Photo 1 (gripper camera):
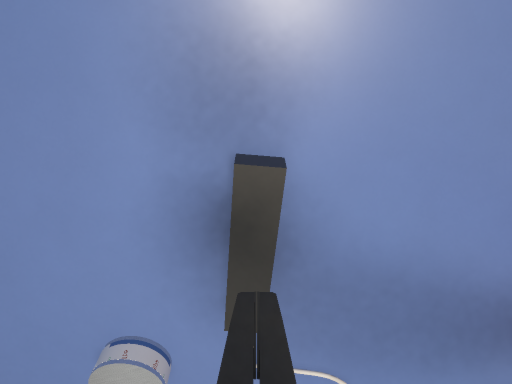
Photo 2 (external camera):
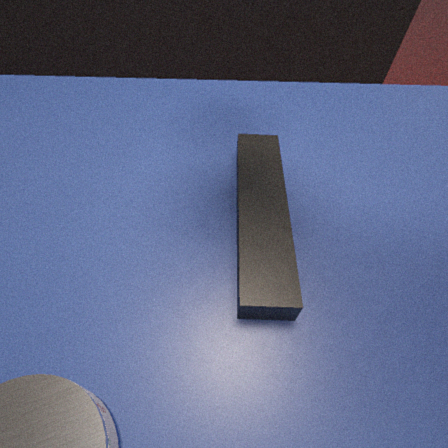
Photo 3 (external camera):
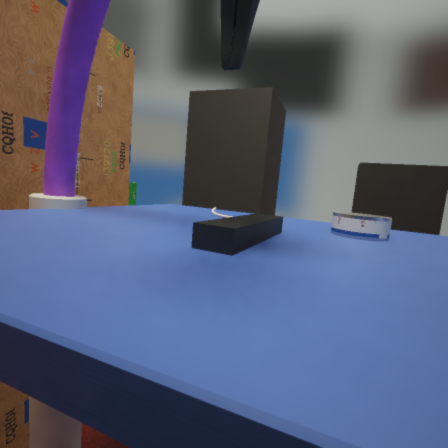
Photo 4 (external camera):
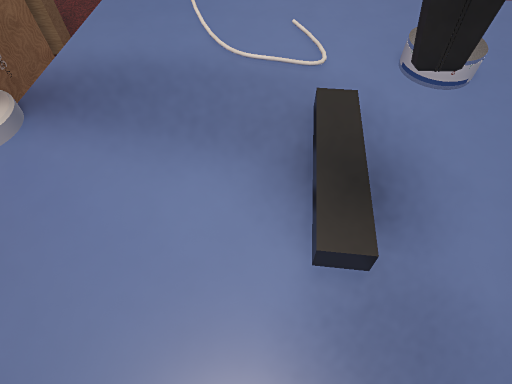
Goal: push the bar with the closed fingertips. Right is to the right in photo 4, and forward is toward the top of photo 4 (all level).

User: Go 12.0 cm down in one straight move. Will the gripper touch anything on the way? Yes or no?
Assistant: No
